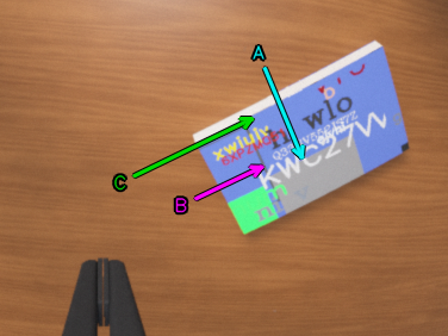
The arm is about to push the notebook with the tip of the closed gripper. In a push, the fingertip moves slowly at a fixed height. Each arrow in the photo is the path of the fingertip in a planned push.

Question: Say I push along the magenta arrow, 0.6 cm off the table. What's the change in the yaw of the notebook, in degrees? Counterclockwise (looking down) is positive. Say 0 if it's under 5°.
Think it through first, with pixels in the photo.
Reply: The push goes from [196, 198] to [261, 167].
In the photo, it goes mostly right.
The center of mass is at [309, 142].
The push's line passes through the center of mass.
Pushing right, through the center of mass, slides it with almost no turn.
Answer: 0
